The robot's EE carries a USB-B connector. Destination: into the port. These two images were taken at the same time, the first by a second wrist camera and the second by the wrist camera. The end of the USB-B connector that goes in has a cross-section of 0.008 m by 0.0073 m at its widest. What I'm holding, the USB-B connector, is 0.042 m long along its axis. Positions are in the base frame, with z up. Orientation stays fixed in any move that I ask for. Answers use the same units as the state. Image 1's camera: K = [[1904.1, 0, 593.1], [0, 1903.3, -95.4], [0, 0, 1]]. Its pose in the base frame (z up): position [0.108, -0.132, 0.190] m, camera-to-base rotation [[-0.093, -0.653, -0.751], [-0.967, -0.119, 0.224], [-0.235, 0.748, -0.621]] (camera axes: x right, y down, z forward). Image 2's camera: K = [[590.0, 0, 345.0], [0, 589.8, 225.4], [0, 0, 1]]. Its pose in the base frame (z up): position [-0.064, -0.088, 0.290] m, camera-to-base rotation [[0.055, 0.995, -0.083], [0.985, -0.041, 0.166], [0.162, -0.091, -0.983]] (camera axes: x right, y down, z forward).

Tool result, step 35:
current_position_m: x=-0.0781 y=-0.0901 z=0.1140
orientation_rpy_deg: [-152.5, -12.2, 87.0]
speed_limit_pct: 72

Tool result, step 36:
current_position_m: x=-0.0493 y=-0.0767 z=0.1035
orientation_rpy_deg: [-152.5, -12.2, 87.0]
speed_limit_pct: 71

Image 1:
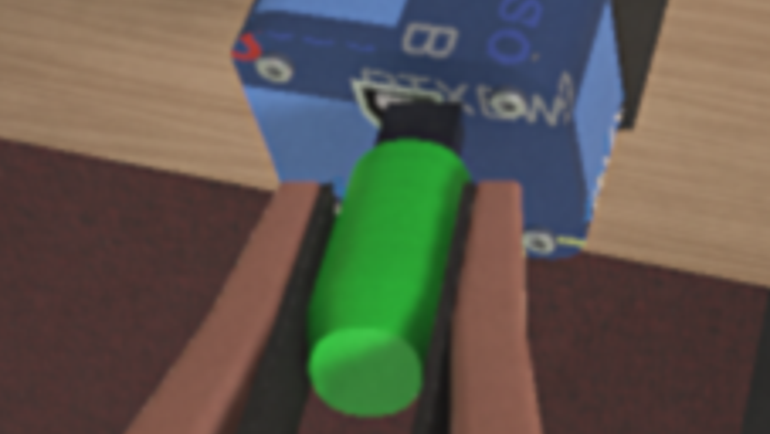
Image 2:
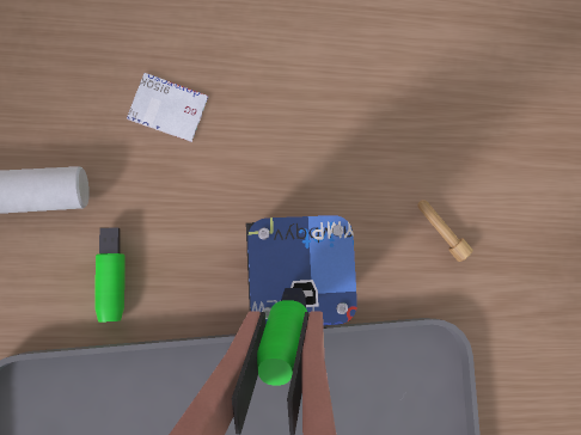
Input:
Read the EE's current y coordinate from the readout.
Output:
-0.0767
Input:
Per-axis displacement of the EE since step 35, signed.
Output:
x=0.0288 y=0.0134 z=-0.0105
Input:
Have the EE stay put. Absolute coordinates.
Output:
x=-0.0493 y=-0.0767 z=0.1035
